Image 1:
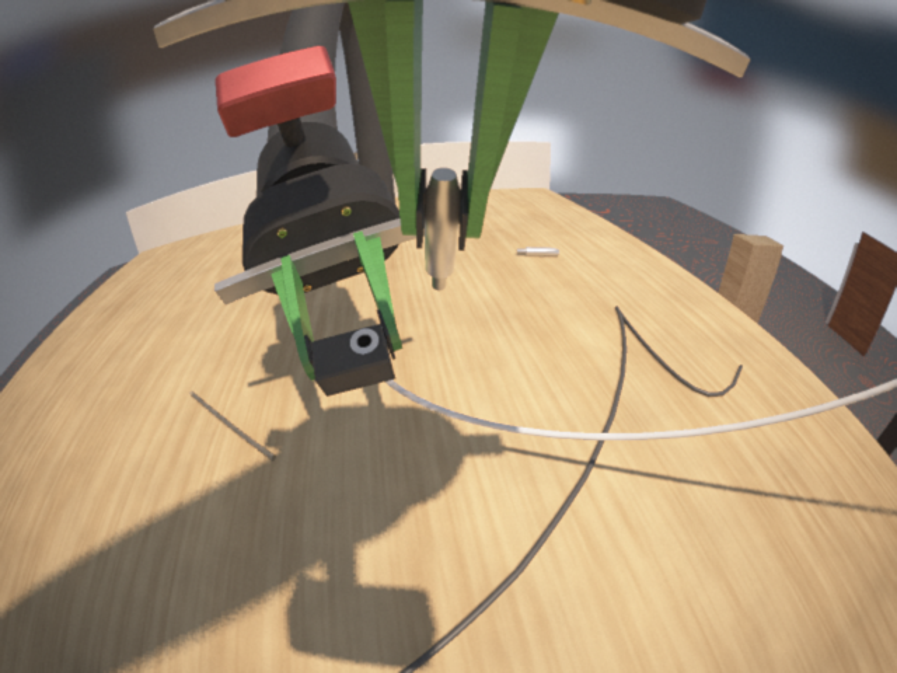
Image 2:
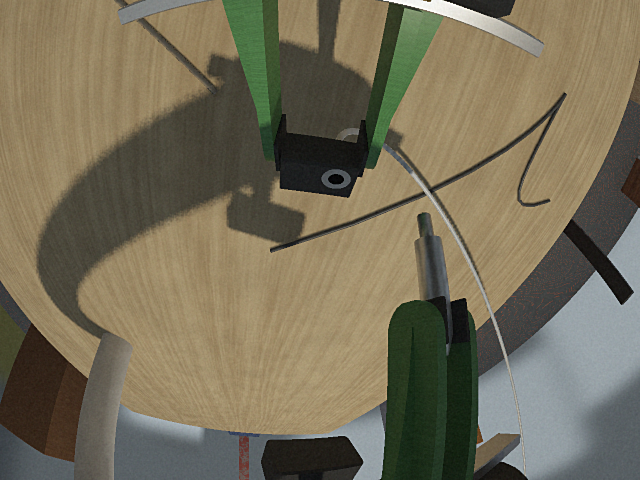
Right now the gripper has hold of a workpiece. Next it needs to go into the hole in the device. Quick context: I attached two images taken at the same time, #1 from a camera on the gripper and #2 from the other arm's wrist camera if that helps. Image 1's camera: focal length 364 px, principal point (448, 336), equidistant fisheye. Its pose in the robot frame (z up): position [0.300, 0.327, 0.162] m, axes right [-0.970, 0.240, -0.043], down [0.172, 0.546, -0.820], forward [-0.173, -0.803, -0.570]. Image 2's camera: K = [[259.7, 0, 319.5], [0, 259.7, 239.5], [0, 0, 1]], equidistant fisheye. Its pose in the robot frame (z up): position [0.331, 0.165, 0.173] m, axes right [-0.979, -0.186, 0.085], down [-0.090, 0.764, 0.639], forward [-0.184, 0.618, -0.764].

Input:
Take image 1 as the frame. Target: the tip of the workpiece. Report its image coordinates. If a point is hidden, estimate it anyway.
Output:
(438, 286)
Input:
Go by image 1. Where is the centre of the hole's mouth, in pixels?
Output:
(364, 341)
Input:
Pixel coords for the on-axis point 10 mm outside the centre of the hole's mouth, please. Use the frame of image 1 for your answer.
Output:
(358, 326)
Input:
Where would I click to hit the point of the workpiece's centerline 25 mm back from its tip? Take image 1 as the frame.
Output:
(441, 239)
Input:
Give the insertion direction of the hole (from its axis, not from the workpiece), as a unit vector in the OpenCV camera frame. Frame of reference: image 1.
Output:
[0.01, 0.53, 0.85]
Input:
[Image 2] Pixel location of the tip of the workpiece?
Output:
(423, 214)
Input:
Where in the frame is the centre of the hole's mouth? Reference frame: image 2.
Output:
(336, 179)
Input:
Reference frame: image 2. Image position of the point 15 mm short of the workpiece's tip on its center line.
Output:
(429, 252)
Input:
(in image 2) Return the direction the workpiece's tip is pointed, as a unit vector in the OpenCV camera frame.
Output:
[0.02, -0.91, 0.42]
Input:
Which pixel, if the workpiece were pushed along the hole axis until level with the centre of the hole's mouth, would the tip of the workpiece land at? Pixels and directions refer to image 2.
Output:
(417, 184)
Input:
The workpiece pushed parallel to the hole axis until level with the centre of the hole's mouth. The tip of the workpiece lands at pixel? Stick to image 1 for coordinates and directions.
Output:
(439, 309)
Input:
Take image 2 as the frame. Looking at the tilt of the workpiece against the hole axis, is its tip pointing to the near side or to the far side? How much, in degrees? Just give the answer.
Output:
4° to the near side
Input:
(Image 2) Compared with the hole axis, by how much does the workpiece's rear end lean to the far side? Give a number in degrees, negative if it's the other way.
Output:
+4
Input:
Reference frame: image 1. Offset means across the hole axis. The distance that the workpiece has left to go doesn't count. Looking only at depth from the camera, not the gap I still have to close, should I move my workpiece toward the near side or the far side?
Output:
Toward the near side.
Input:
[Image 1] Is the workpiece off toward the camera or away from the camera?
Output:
away from the camera
